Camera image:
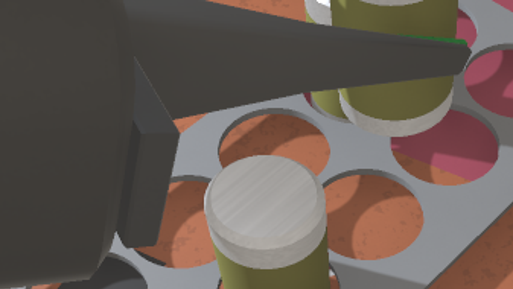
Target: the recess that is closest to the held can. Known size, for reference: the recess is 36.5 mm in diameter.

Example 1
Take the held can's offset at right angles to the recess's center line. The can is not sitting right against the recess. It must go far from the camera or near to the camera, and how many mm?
Near to the camera, by 5.9 mm.
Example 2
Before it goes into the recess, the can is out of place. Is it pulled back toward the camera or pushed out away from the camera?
Pushed out
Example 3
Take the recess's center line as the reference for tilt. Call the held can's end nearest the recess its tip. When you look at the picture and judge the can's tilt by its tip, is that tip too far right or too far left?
The tip is too far right.
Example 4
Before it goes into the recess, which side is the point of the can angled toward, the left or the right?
It's angled toward the right.
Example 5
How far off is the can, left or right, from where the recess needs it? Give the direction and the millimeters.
7.5 mm right
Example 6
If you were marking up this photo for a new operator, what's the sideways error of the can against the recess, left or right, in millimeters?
Right, 7.5 mm
